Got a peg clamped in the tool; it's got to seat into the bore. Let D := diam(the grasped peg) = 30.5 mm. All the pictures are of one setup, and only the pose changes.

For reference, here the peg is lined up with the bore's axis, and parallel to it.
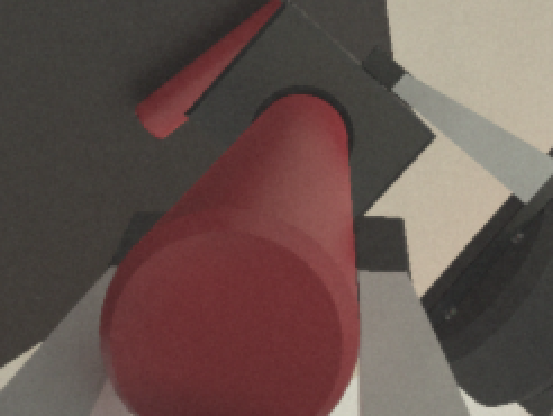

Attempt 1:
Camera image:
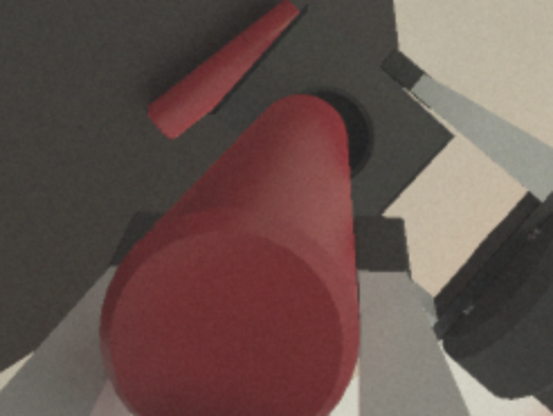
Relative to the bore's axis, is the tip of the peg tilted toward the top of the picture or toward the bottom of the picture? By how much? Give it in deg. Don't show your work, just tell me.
0.0 degrees
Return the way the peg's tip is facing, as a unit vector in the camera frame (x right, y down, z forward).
[0.00, -0.09, 1.00]
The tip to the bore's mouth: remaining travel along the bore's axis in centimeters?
Unclear when looking along the axis: about 0.1 to 2.3 cm. A look from the side would help.

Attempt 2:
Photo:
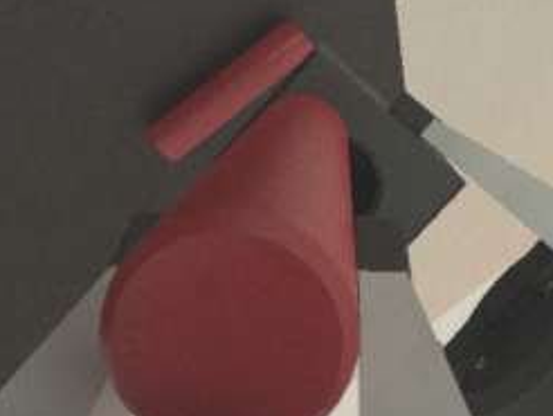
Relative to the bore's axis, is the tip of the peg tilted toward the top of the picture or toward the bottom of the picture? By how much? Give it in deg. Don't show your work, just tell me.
0.0 degrees
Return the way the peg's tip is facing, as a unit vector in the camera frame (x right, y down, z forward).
[0.00, -0.09, 1.00]
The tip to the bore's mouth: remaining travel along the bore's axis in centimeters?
Unclear when looking along the axis: about 0 to 1.5 cm. A look from the side would help.

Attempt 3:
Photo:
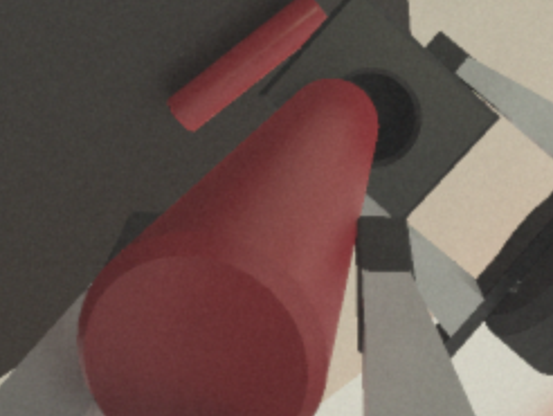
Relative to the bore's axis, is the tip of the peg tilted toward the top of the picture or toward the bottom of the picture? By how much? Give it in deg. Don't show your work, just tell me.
3.9 degrees up
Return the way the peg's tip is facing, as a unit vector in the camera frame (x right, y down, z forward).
[0.10, -0.15, 0.98]
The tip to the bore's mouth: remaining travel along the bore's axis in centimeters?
Unclear when looking along the axis: about 0.5 to 2.7 cm. A look from the side would help.

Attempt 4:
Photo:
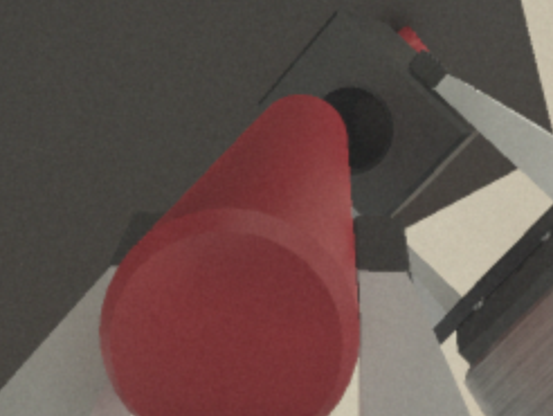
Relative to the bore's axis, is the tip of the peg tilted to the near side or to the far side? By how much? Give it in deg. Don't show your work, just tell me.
17.9 degrees to the far side
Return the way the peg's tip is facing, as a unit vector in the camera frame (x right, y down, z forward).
[0.00, -0.09, 1.00]
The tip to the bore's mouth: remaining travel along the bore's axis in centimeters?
Unclear from this far: about 2.5 to 4.9 cm. A closer look would settle it.

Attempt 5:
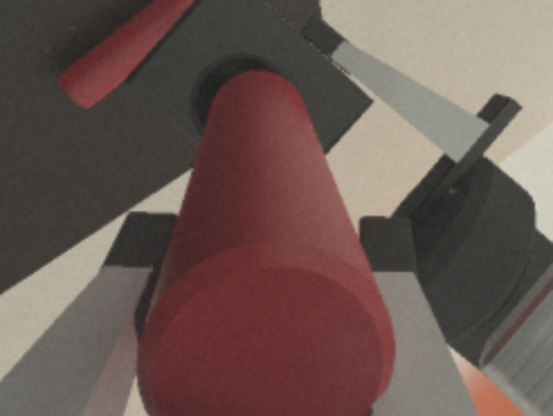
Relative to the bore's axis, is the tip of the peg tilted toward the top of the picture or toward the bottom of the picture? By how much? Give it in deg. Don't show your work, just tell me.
1.9 degrees up
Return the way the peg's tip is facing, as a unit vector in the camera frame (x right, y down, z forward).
[-0.15, -0.18, 0.97]
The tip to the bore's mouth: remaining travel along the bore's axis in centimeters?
Unclear when looking along the axis: about 0.2 to 2.4 cm. A look from the side would help.

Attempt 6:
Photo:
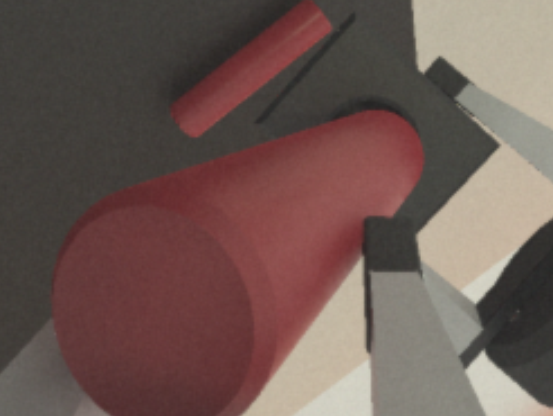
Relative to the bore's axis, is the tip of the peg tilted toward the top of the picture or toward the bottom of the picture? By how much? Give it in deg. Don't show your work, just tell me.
4.0 degrees down
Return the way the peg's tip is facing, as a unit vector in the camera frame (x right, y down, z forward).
[0.26, -0.03, 0.97]
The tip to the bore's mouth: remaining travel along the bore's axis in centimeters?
Unclear when looking along the axis: about 0.4 to 2.6 cm. A look from the side would help.

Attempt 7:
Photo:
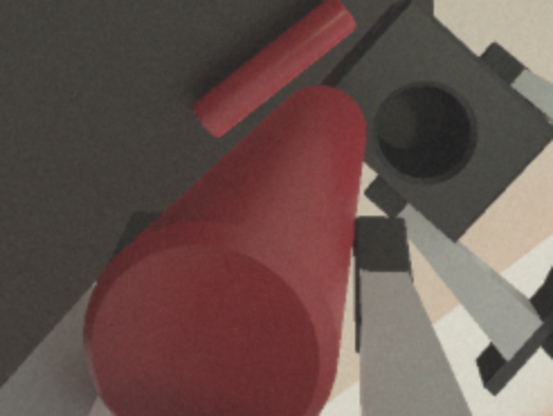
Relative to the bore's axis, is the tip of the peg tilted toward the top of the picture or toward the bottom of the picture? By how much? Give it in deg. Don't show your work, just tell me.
2.1 degrees up
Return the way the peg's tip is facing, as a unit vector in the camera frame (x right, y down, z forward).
[0.06, -0.12, 0.99]
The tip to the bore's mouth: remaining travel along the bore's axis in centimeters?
Unclear when looking along the axis: about 0 to 1.7 cm. A look from the side would help.
